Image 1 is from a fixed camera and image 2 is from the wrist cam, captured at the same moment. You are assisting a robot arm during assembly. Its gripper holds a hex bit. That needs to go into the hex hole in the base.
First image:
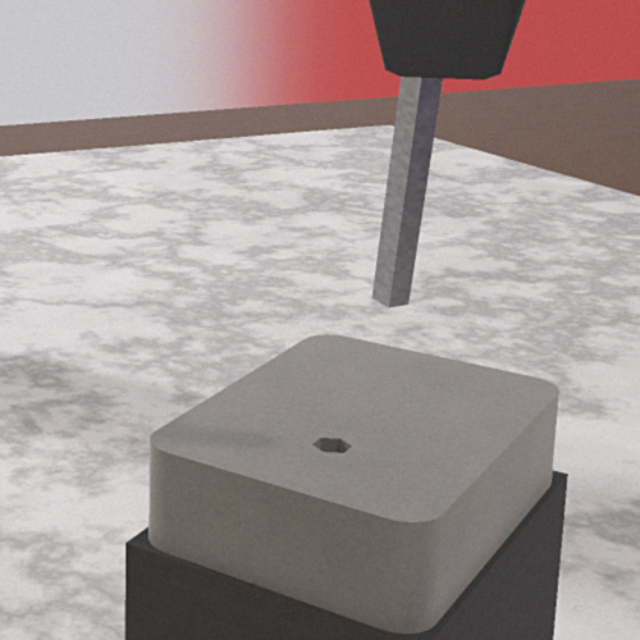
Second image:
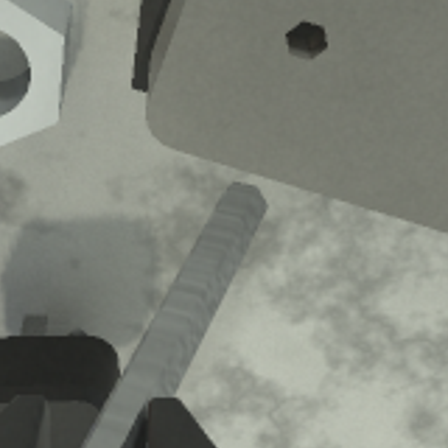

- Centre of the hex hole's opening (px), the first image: (332, 445)
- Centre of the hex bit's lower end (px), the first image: (390, 297)
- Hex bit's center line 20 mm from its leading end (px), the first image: (408, 176)
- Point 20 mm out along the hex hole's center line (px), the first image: (337, 321)
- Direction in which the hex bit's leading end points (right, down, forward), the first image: [0.04, 0.84, 0.54]
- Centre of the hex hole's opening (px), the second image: (306, 40)
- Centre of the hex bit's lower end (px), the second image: (245, 199)
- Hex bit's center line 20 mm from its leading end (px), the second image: (186, 311)
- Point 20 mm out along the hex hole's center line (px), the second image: (320, 109)
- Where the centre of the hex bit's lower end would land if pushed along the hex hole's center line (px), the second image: (238, 93)
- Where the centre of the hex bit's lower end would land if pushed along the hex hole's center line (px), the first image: (381, 477)
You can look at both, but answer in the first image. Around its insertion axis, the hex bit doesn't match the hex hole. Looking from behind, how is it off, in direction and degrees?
Counter-clockwise by 18°
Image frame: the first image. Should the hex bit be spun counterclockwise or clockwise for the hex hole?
Clockwise
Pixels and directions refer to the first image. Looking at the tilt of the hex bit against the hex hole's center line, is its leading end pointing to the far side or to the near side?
Far side
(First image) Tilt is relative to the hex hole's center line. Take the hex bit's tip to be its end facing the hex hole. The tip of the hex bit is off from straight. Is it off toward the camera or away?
away
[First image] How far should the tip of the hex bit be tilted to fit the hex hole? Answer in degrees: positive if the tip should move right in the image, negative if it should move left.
+3°
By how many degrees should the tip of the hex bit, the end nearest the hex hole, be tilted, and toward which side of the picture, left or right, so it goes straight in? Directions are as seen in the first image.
3° to the right
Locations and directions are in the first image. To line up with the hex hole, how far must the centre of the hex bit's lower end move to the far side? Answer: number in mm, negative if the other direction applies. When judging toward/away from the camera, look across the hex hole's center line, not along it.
9.6
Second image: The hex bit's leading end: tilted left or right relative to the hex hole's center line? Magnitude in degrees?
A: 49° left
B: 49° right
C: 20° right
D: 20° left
C
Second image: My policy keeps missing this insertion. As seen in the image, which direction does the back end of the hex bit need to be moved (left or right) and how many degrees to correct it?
Right, 20 degrees
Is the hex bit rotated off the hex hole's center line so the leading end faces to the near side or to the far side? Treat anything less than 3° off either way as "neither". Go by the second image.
neither
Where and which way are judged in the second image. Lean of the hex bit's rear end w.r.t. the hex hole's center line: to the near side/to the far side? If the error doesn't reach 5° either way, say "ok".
ok
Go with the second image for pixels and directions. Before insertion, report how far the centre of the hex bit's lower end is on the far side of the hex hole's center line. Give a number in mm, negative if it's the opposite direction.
6.6
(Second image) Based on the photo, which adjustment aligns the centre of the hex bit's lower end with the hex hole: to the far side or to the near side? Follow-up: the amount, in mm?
Near side, 6.6 mm
